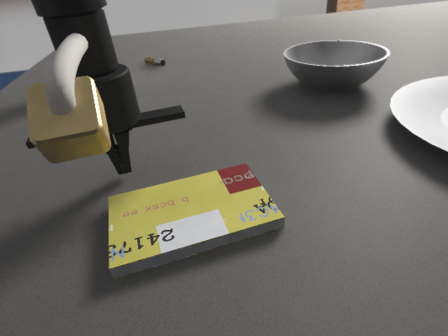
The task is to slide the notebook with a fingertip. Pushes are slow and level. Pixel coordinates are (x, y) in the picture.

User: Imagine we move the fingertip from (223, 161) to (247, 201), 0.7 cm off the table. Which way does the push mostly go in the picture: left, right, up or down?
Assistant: down

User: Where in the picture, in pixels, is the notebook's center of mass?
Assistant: (191, 211)

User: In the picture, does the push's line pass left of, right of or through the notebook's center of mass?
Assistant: Right of it

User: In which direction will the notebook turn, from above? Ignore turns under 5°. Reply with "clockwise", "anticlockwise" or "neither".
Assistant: clockwise
